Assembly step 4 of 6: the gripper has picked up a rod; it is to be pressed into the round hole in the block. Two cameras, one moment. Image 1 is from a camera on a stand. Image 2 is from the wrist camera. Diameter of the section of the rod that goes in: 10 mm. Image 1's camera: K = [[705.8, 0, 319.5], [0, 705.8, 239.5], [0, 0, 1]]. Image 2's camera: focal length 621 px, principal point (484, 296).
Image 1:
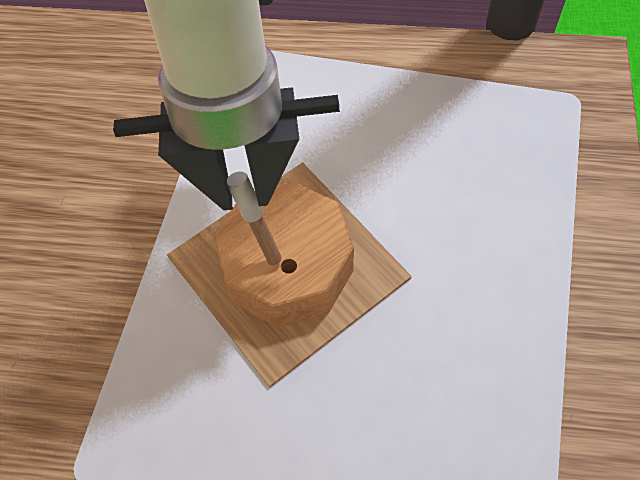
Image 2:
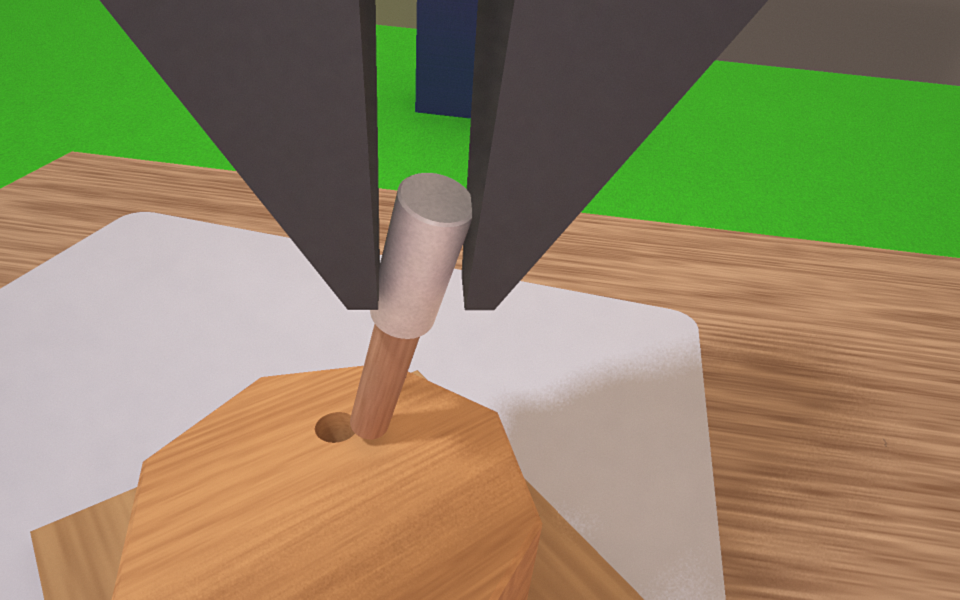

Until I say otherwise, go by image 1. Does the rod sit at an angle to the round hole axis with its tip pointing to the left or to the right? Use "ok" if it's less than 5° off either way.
right
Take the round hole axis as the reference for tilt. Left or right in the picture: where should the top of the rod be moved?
Right
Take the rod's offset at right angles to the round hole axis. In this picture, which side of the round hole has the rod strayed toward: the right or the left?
It has strayed toward the left.
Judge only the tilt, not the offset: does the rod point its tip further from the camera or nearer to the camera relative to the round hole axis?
nearer
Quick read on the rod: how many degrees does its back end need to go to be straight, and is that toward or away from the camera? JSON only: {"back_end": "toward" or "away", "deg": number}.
{"back_end": "toward", "deg": 16}
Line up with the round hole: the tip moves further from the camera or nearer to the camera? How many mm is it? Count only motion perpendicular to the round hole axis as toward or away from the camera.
nearer, 4.0 mm
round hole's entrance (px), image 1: (288, 266)
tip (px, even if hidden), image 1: (275, 260)
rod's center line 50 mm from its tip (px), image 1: (251, 210)
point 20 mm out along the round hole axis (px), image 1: (286, 252)
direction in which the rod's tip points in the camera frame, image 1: [0.25, 0.65, 0.72]
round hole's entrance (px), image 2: (336, 426)
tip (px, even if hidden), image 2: (368, 424)
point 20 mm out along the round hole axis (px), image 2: (332, 369)
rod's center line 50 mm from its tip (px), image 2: (405, 301)
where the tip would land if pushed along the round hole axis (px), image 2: (369, 435)
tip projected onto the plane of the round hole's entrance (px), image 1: (275, 263)
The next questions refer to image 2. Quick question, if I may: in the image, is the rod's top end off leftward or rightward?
It is off 9° rightward.
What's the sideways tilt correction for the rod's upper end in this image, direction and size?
Left, 9°
